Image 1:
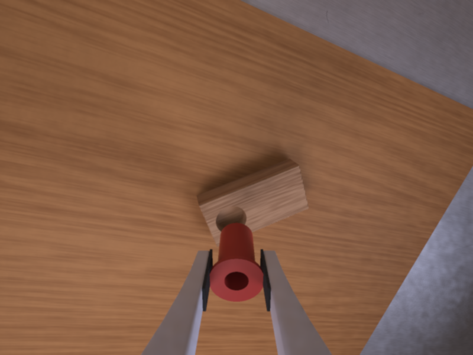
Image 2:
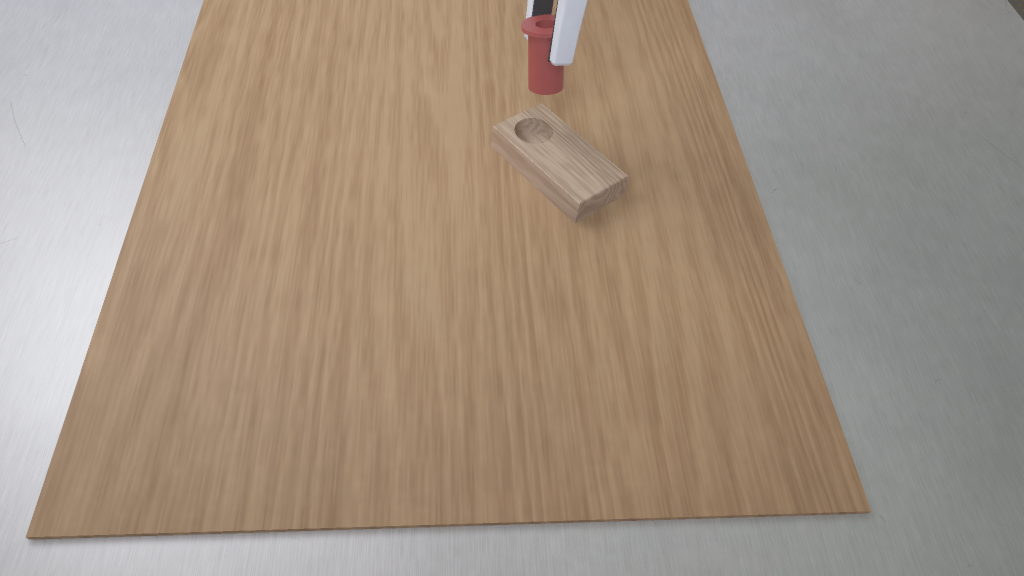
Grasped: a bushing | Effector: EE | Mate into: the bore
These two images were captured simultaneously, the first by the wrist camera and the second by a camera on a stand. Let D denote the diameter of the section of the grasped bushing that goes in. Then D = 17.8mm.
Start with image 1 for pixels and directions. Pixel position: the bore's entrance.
[231, 220]

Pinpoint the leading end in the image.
[236, 236]

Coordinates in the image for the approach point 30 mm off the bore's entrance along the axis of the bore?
[243, 248]

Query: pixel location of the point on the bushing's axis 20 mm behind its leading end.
[236, 262]

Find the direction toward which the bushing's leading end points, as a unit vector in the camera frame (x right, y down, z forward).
[0.00, -0.38, 0.92]

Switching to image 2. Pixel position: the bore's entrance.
[533, 130]

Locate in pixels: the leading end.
[545, 86]

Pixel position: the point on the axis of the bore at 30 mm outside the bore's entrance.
[540, 84]

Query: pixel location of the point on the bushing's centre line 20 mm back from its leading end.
[546, 48]

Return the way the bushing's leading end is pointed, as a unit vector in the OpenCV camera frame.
[0.02, 0.75, 0.66]

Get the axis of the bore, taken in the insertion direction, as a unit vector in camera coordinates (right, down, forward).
[-0.09, 0.60, 0.80]

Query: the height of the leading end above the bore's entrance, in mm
25.3

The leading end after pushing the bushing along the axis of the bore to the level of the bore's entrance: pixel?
[539, 125]

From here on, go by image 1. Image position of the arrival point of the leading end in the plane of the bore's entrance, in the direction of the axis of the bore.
[227, 214]

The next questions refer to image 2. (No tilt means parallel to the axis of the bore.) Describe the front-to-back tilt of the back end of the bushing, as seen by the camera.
Leaning away from the camera

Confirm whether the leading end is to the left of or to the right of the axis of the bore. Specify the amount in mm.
2.8 mm right

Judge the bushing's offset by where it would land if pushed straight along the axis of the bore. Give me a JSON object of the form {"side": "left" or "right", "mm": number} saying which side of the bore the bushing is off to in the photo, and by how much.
{"side": "right", "mm": 2.8}

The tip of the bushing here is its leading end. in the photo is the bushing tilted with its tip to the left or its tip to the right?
right

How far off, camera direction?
4.6 mm too far from the camera.

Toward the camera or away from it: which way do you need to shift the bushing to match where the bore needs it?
Toward
